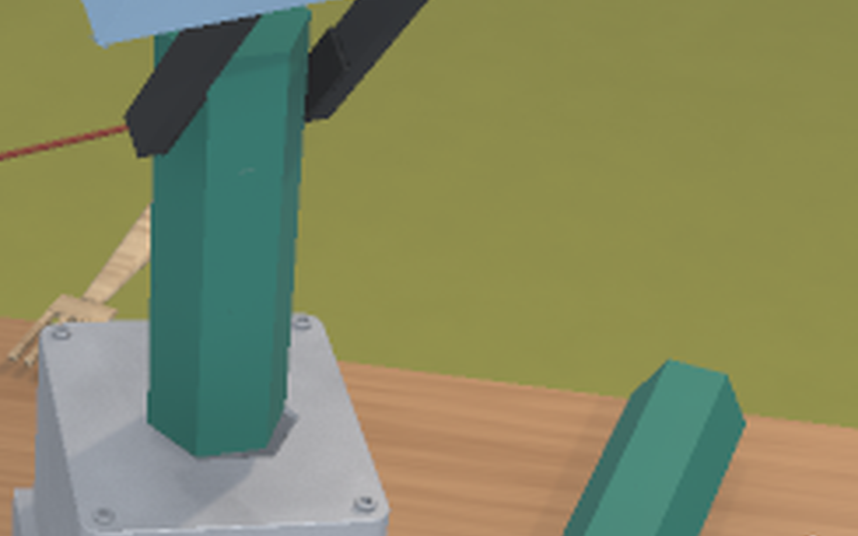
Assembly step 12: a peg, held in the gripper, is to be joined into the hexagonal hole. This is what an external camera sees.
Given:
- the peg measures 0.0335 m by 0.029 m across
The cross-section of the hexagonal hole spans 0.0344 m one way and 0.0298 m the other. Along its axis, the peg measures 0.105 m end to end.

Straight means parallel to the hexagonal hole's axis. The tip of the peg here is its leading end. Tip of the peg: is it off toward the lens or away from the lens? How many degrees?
Away from the lens, 4.7°

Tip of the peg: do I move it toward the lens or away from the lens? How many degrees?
Toward the lens, 4.7°

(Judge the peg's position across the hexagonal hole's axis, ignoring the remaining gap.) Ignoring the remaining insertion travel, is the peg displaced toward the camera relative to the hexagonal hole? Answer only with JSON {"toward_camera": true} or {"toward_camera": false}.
{"toward_camera": true}

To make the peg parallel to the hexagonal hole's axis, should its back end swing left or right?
Right

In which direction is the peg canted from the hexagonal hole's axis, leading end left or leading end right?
Right
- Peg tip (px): [216, 414]
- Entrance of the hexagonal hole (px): [224, 419]
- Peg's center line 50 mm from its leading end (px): [224, 238]
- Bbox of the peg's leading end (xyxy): [150, 373, 283, 456]
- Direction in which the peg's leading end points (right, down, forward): [0.02, 0.71, 0.71]
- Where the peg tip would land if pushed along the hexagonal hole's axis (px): [215, 432]
